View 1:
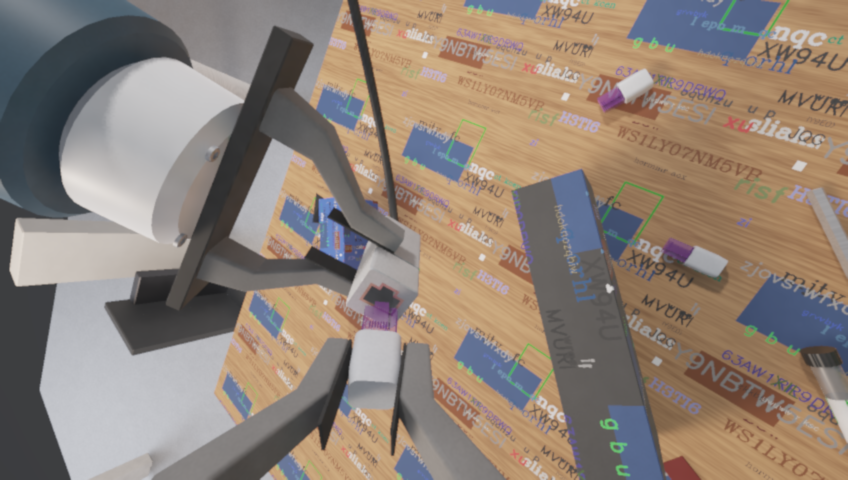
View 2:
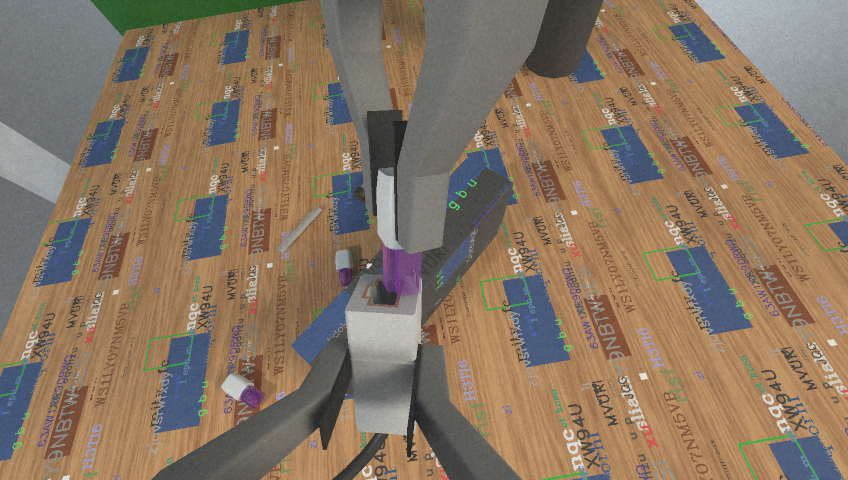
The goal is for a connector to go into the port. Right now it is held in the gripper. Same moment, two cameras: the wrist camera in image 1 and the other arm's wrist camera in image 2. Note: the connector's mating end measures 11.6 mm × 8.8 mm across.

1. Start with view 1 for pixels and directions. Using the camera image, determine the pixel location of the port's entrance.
[381, 299]

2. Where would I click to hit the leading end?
[380, 313]

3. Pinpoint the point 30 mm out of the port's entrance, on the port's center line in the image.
[368, 364]

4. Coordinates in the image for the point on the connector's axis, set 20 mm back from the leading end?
[376, 356]

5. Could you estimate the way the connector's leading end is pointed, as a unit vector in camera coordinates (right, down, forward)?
[-0.05, -0.46, 0.88]

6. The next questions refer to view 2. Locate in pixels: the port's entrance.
[386, 292]

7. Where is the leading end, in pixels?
[403, 286]

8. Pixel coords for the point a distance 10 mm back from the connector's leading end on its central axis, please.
[403, 255]

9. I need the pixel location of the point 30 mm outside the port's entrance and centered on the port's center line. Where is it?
[382, 193]

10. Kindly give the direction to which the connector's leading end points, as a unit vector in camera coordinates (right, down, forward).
[-0.02, 0.93, 0.36]

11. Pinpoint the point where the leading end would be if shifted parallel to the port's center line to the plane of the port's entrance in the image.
[403, 288]

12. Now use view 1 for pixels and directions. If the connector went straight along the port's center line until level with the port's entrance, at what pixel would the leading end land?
[381, 312]

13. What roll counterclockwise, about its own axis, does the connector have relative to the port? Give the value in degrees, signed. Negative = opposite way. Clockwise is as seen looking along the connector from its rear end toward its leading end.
24

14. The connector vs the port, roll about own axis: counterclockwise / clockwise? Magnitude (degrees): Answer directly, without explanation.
24 degrees counterclockwise

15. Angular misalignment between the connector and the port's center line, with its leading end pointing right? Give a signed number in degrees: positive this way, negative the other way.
-4

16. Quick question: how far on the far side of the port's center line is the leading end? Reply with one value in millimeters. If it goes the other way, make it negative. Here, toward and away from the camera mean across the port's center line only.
5.4

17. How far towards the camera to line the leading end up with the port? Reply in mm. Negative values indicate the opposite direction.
5.4

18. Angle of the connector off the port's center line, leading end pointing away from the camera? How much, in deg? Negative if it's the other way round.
-1

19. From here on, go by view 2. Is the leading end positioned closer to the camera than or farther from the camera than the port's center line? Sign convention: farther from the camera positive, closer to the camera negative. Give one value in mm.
1.7

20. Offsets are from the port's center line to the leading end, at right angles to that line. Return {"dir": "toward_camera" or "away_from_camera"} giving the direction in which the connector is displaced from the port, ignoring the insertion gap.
{"dir": "away_from_camera"}
